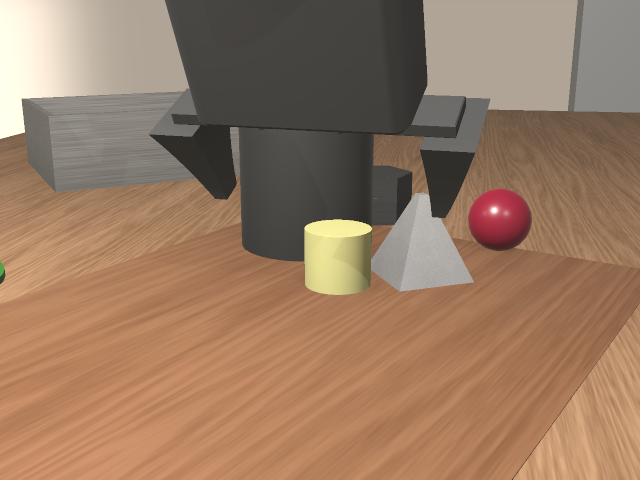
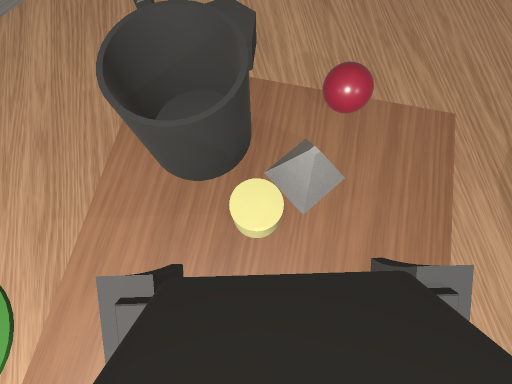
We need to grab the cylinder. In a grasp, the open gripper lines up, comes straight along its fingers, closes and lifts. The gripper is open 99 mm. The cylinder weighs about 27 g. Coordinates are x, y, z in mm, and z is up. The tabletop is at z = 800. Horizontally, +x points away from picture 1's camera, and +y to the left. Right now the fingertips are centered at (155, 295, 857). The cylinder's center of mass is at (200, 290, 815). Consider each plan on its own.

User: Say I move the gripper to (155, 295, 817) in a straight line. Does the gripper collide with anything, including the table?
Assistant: No.

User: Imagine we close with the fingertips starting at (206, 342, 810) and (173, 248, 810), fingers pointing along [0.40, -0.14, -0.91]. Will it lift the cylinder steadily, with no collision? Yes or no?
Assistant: Yes
